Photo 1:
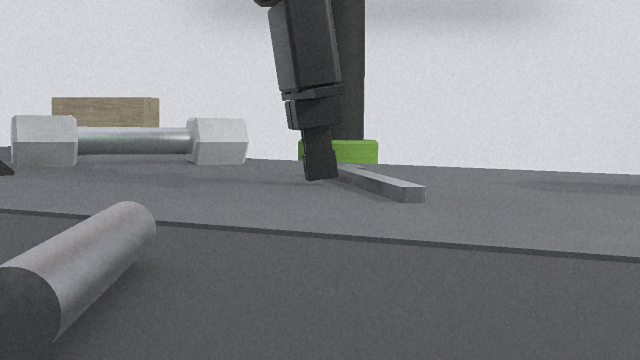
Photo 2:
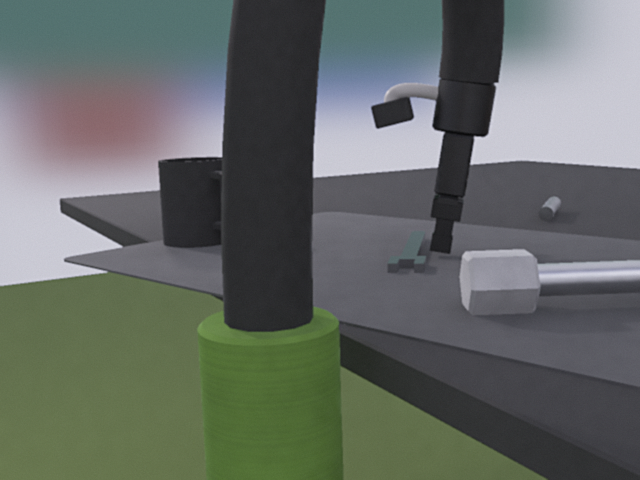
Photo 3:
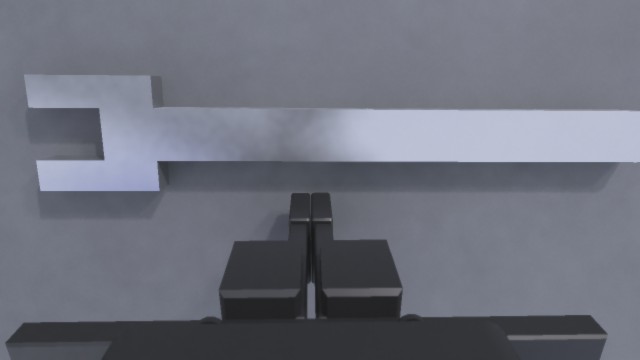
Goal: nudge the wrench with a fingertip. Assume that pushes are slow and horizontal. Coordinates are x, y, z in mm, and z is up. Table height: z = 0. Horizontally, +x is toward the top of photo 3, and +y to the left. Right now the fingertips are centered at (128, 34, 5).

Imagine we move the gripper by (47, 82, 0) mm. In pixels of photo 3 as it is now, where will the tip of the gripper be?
(22, 66)

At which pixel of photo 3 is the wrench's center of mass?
(319, 134)

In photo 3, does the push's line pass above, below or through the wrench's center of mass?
Below it

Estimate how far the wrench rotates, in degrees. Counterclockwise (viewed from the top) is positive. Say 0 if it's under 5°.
-20

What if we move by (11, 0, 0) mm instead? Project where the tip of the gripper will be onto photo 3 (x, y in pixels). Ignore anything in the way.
(310, 189)

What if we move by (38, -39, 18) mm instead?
(463, 100)

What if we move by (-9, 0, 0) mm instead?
(310, 249)
